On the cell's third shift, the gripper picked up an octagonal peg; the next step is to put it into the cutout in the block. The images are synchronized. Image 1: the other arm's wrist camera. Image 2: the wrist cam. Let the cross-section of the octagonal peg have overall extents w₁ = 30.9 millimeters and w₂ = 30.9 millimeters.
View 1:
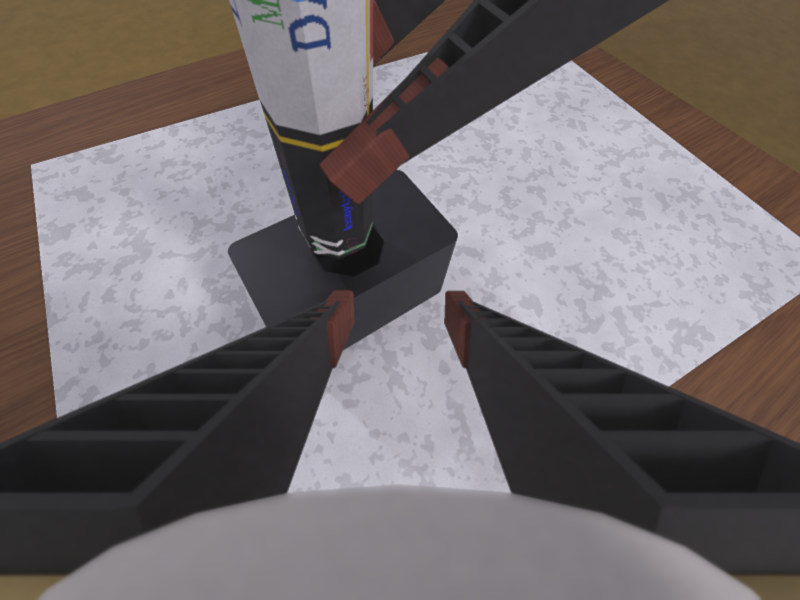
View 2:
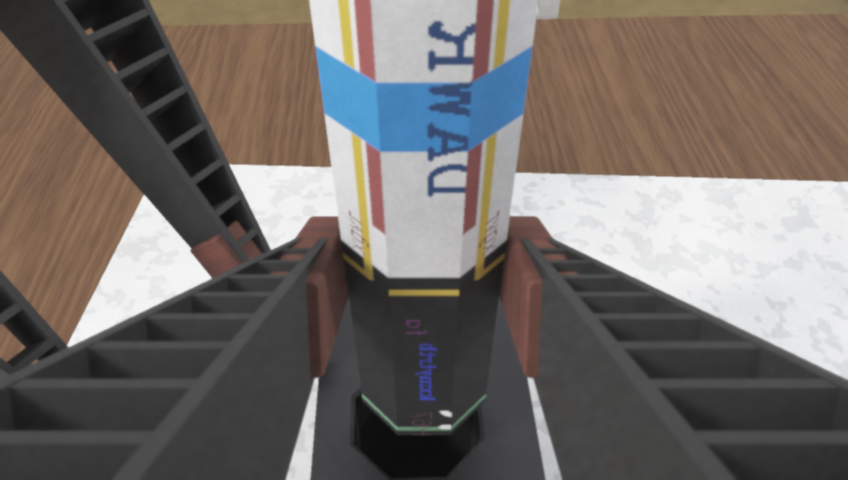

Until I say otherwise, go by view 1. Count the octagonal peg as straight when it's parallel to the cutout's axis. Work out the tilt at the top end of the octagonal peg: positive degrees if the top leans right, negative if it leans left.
+3°
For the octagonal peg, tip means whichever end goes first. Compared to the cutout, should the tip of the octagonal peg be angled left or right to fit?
Right.
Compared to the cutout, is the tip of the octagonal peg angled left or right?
Left.
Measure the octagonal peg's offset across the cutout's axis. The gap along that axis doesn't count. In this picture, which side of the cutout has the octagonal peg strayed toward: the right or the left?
It has strayed toward the left.
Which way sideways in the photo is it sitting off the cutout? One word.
left
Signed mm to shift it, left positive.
-4 mm
